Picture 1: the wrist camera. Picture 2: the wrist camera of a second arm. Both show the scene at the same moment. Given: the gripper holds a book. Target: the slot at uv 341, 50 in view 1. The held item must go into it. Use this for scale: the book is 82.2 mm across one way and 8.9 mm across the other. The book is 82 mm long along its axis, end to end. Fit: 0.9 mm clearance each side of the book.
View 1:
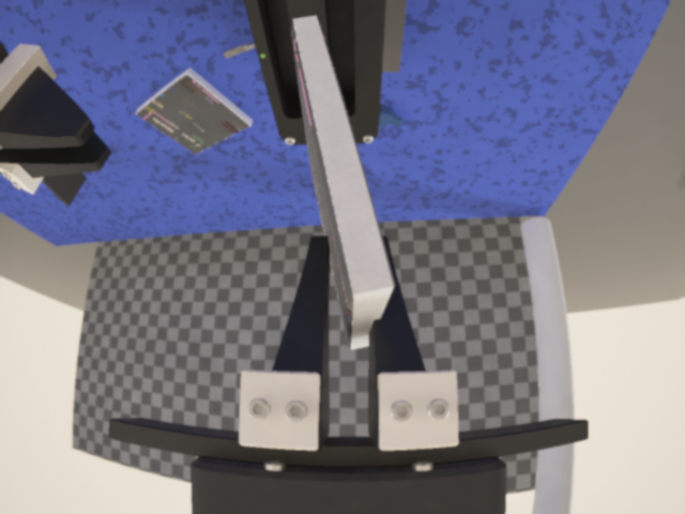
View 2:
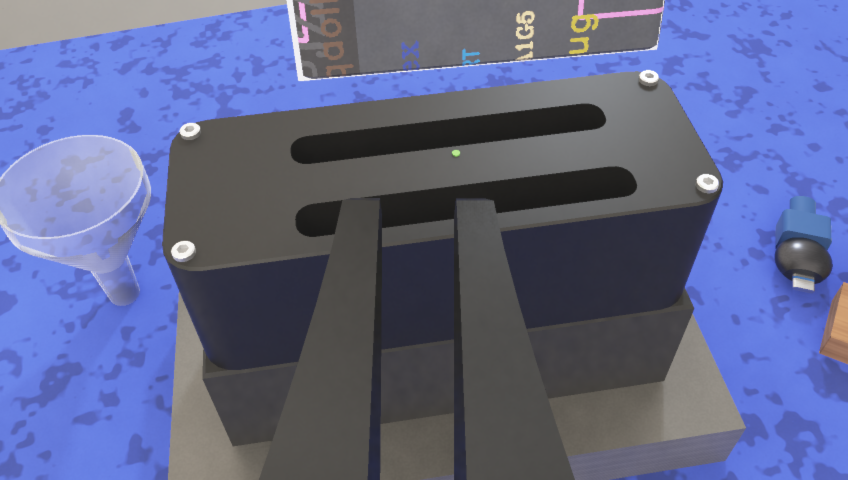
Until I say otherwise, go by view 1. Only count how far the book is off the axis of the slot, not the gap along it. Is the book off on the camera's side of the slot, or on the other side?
the other side
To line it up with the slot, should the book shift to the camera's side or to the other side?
the camera's side
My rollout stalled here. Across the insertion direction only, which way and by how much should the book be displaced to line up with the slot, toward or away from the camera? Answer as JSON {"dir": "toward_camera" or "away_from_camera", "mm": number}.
{"dir": "toward_camera", "mm": 6}
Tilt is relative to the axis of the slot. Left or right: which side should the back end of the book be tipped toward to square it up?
Left
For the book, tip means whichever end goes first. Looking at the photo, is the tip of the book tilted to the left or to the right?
To the left.
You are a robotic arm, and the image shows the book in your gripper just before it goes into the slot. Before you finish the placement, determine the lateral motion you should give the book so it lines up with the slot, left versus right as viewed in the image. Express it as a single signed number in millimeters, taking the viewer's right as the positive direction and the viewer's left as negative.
+9 mm
